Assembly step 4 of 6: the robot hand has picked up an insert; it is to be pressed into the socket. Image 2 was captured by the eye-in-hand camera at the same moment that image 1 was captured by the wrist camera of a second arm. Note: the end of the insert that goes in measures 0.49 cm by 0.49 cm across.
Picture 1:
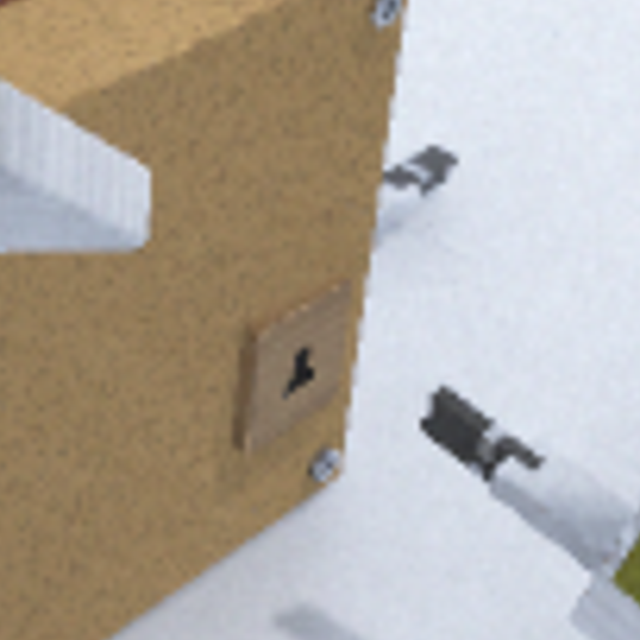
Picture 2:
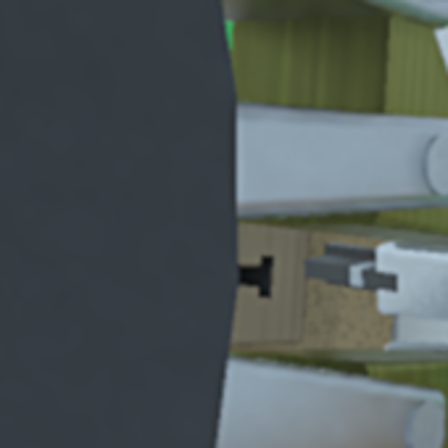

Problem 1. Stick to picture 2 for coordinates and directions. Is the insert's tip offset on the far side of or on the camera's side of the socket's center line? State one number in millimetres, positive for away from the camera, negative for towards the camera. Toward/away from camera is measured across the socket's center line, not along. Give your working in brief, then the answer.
Picture 2: tip at [318, 265], socket at [254, 276]
Picture 1: tip at [435, 403], socket at [300, 368]
Let g be the gap along the axis, d the offset away from picture 2's camera, and s the offset downward in picture 2
s ≈ -1.9 mm
In picture 2 it looks 7.2 mm out along the axis: 0.58 g + 0.82 d + 0.01 s = 7.2
In picture 1 it looks 14.9 mm out along the axis: 0.88 g + 0.31 d - 0.36 s = 14.9
Solving: g = 17.4 mm, d = -3.5 mm
Final answer: -3.5

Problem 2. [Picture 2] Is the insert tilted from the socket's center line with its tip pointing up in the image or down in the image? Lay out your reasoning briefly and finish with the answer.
Tip at [318, 265]
10 mm back along its center line: [380, 274]
If it were straight, that would be at [373, 268]
The difference has a component of 6.0 px down in the image
At about 8.64 px/mm, that's 6.0 / 8.64 = 0.7 mm
Its tail end leans asin(0.7 / 10) = 4° that way, so its tip points up in the image
Final answer: Up

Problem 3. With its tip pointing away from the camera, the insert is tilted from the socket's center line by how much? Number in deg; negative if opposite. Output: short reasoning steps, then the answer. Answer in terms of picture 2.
If it were straight, the insert would be seen about 37° from end-on
It's seen about 45° from end-on
Its tail end leans 45 - 37 = 8° away from the camera, so its tip points towards the camera
Final answer: -8

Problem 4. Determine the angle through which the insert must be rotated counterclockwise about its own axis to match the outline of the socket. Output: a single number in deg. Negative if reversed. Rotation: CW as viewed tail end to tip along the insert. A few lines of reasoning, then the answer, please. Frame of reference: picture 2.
Across its tip, its midline runs from [317, 244] to [319, 285]
Matched to the socket, that would run from [320, 244] to [316, 285]
So it's rolled about 12° counterclockwise
Final answer: -12

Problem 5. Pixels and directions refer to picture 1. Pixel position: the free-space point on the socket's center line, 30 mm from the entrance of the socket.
[513, 487]

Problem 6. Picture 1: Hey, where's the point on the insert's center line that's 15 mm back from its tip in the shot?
[537, 481]

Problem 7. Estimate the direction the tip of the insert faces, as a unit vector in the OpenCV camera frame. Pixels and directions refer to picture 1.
[-0.69, -0.59, 0.42]

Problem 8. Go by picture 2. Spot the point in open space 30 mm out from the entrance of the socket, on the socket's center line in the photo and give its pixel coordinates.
[410, 286]

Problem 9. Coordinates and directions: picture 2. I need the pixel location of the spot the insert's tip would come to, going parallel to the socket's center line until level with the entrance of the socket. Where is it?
[232, 259]

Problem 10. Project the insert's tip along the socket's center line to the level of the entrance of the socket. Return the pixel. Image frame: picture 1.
[314, 337]
